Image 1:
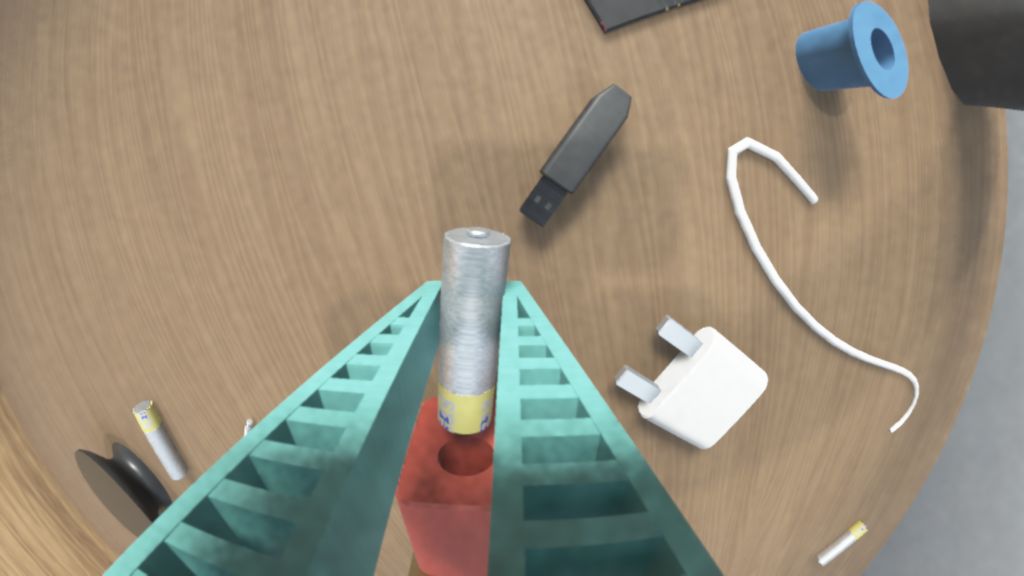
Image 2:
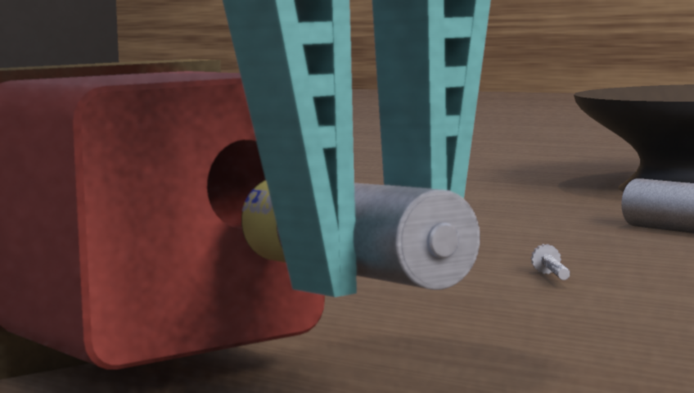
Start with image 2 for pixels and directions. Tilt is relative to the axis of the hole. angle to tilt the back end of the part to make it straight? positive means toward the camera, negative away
-7°
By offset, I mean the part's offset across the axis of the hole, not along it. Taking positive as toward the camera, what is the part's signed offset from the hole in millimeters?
-1.6 mm
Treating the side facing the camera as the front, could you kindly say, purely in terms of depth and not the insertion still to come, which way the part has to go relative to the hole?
Toward the front
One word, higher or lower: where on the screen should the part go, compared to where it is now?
higher
